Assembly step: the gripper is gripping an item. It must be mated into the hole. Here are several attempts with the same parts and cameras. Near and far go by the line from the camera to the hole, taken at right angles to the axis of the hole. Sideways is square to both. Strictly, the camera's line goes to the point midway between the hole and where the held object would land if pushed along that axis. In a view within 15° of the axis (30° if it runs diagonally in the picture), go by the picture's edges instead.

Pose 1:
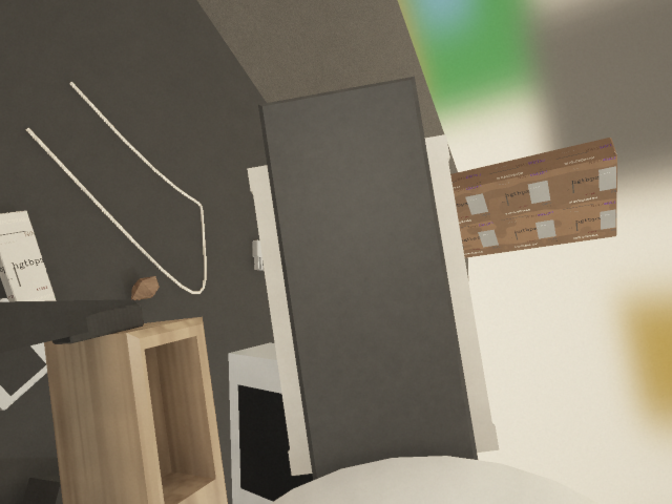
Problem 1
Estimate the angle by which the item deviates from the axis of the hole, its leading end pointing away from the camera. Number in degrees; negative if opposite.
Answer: 2

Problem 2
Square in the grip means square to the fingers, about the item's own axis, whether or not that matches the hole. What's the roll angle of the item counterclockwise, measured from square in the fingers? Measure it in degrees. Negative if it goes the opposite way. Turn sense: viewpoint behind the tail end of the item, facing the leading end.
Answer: -3

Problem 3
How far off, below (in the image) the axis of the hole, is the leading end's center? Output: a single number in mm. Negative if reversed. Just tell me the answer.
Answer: 0.5

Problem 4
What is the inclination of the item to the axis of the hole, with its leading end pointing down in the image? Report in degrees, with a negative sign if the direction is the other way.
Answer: -8
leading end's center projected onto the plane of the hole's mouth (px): (191, 419)
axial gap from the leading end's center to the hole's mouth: 26.4 mm

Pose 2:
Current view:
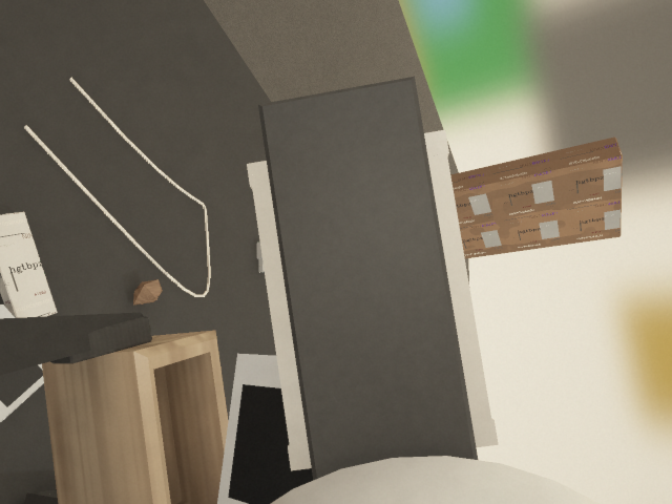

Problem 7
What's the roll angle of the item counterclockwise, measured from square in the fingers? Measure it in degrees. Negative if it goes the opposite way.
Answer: -18

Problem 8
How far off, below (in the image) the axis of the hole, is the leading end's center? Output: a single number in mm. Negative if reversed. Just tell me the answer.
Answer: -3.9

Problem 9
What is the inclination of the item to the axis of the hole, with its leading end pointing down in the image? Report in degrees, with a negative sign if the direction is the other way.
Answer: -4
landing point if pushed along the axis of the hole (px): (217, 432)
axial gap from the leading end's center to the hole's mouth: 11.5 mm

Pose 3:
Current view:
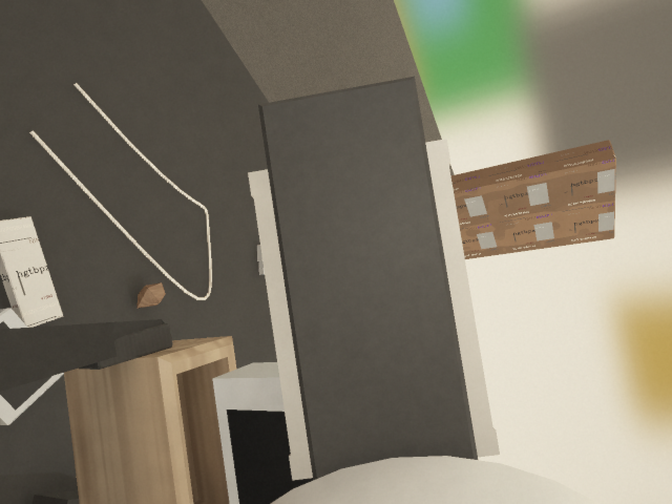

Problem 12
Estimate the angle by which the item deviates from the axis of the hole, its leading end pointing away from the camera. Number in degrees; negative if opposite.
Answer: 0

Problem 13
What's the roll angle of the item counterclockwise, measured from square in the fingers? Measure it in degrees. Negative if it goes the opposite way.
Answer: 0

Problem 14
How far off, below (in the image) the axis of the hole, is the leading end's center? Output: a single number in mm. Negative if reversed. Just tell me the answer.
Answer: 0.0

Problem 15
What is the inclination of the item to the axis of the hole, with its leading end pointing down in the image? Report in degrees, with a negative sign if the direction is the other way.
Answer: 0
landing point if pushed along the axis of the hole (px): (214, 445)
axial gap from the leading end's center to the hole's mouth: 11.1 mm

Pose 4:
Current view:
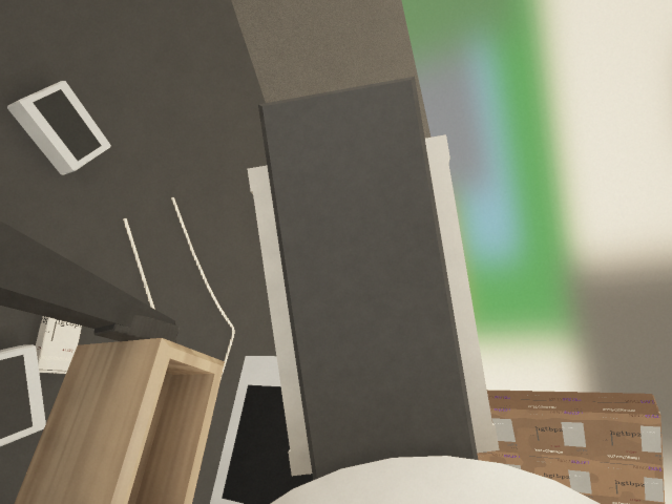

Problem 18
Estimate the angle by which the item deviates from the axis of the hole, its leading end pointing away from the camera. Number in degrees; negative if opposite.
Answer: 0

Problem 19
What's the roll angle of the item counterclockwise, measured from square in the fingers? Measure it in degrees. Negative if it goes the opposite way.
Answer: -29

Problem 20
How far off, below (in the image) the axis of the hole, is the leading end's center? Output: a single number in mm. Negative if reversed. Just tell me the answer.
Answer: -2.9

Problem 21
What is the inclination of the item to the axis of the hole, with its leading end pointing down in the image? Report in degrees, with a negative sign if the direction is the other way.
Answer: -2
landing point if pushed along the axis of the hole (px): (182, 435)
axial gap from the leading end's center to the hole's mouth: 26.8 mm

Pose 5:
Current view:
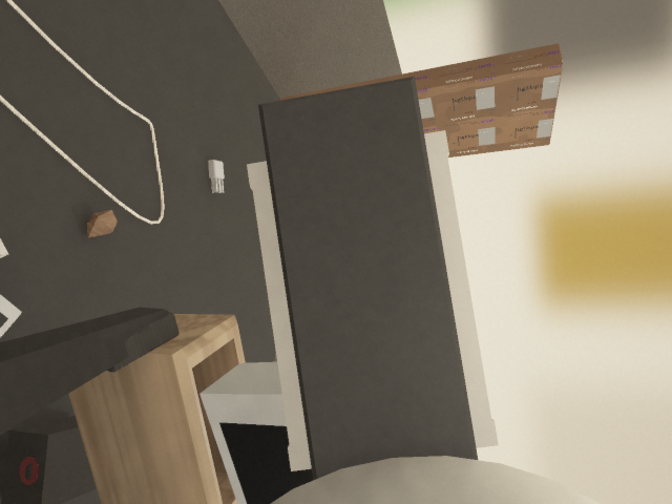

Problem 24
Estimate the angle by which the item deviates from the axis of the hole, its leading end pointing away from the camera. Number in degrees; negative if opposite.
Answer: 9

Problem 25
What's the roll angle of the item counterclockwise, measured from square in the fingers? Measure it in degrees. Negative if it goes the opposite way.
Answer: 13

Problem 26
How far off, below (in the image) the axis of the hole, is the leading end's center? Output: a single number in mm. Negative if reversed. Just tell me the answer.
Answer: 6.6

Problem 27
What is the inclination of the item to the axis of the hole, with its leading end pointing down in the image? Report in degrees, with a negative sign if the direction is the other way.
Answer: 3
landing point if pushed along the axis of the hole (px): (212, 443)
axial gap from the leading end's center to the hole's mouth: 10.9 mm

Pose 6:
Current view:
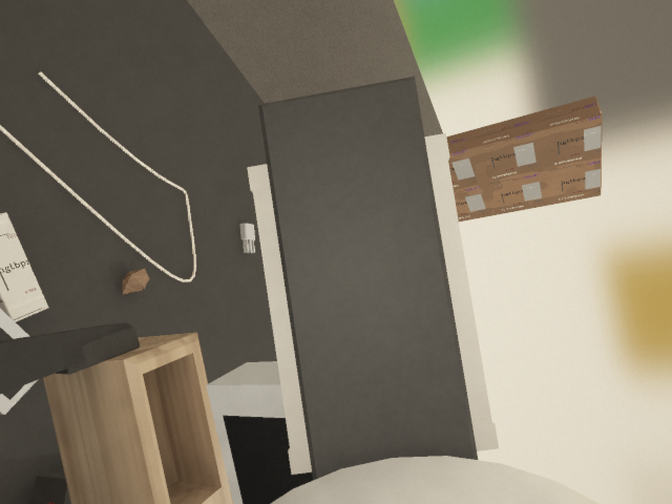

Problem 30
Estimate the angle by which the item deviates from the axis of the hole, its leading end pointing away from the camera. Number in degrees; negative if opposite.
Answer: 0

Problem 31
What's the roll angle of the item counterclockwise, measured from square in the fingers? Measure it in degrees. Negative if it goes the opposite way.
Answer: 7

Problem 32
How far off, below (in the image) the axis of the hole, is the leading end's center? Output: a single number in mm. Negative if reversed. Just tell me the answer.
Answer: 2.6

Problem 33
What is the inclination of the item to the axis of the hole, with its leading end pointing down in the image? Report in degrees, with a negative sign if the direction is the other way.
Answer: 0
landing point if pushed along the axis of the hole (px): (174, 442)
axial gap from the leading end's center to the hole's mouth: 29.9 mm

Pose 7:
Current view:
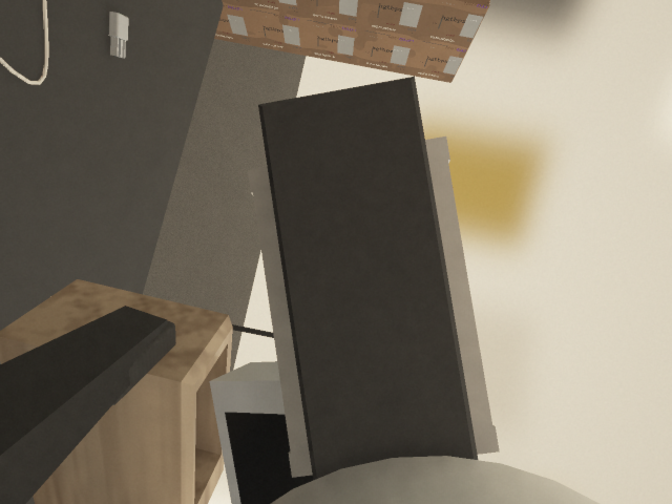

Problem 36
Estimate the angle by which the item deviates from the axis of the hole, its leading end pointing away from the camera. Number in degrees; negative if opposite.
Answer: 32

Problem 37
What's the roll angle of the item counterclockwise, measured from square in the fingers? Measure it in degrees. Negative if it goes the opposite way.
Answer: 3

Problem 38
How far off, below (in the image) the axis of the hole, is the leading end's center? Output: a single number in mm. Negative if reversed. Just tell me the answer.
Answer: 3.1

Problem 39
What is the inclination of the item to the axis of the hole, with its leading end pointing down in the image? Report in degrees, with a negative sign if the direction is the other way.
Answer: 7
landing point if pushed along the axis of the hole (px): (205, 438)
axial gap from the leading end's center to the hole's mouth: 11.3 mm

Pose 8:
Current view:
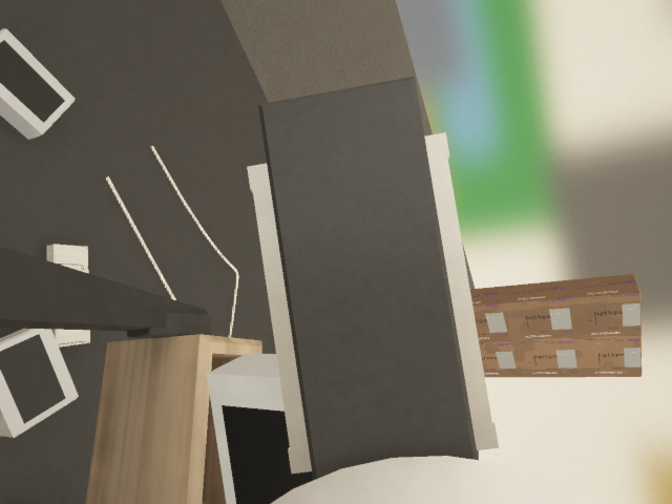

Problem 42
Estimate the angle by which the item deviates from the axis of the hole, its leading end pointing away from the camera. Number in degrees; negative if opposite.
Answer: -4

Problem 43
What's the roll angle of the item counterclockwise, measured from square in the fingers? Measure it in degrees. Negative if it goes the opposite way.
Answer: 5

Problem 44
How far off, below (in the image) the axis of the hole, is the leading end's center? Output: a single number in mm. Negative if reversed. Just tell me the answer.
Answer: 1.8

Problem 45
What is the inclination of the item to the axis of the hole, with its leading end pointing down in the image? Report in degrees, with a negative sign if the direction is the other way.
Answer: -2
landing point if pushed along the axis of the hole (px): (205, 437)
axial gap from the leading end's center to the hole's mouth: 12.8 mm
